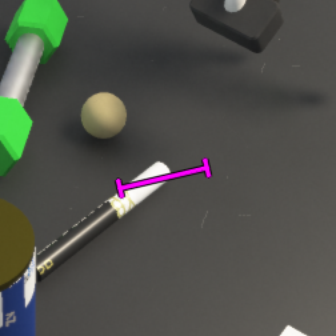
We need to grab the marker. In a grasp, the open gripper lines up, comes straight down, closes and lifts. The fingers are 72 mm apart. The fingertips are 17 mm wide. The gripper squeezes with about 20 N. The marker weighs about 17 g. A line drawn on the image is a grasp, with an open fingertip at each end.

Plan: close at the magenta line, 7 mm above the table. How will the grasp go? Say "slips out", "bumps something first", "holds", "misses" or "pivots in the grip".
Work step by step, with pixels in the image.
Open fingertips: (120, 188) and (206, 167)
Way in: a finger hits the marker at (124, 188).
Answer: bumps something first
